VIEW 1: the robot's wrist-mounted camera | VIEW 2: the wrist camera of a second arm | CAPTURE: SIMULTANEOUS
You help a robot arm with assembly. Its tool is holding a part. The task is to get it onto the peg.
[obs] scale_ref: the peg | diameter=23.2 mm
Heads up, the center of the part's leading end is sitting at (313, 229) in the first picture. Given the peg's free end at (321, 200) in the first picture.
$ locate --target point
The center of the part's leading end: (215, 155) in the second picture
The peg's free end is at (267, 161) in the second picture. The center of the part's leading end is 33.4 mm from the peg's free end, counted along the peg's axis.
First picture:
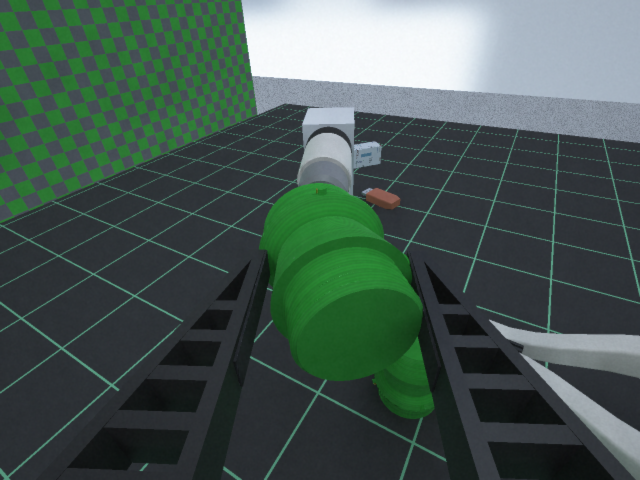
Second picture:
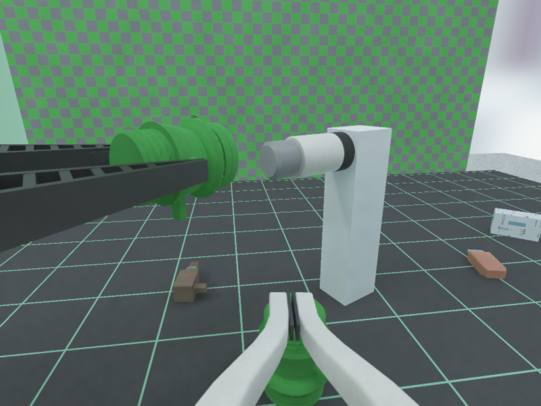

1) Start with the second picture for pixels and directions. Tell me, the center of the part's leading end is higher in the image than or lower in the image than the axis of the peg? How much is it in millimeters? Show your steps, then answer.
Leading end at (215, 155), peg at (267, 161)
Gap along the axis ≈ 33.4 mm
Pushed straight on, it lands at (267, 149)
Its miss has a component of 11.6 px toward the top of the picture
Scale that way ≈ 1.68 px/mm
Offset = 11.6 / 1.68 = 6.9 mm
Answer: 6.9 mm higher

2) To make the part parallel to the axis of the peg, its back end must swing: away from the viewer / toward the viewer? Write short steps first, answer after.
Leading end at (215, 155)
10 mm back along its center line: (201, 158)
If it were straight, that would be at (198, 157)
The difference has a component of 2.1 px toward the viewer
At about 0.69 px/mm, that's 2.1 / 0.69 = 3.0 mm
Its back end leans asin(3.0 / 10) = 17° that way, so its leading end points away from the viewer
Answer: away

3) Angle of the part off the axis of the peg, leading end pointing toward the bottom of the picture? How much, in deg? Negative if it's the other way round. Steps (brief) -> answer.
Leading end at (215, 155)
10 mm back along its center line: (201, 158)
If it were straight, that would be at (198, 157)
The difference has a component of 0.7 px toward the bottom of the picture
At about 1.94 px/mm, that's 0.7 / 1.94 = 0.4 mm
Its back end leans asin(0.4 / 10) = 2° that way, so its leading end points toward the top of the picture
Answer: -2

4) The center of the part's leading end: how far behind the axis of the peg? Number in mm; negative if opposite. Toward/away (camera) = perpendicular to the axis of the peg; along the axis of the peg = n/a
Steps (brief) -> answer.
The second picture: leading end at (215, 155), peg at (267, 161)
The first picture: leading end at (313, 229), peg at (321, 200)
Let g be the gap along the axis, d the offset away from the second picture's camera, and s the offset downward in the second picture
s ≈ -6.9 mm
In the second picture it looks 27.4 mm out along the axis: 0.85 g + 0.53 d + 0.01 s = 27.4
In the first picture it looks -1.3 mm across the axis (right is positive): -0.93 d + 0.37 s = -1.3
Solving: g = 33.2 mm, d = -1.3 mm
Answer: -1.3
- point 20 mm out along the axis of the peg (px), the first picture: (318, 225)
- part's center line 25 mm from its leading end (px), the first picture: (332, 272)
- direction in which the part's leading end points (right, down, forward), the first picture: [-0.23, -0.53, 0.81]
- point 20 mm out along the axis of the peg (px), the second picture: (238, 165)
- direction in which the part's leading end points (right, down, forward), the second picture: [0.62, -0.23, 0.75]
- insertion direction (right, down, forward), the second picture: [0.83, -0.19, 0.52]
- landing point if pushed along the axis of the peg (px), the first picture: (320, 186)
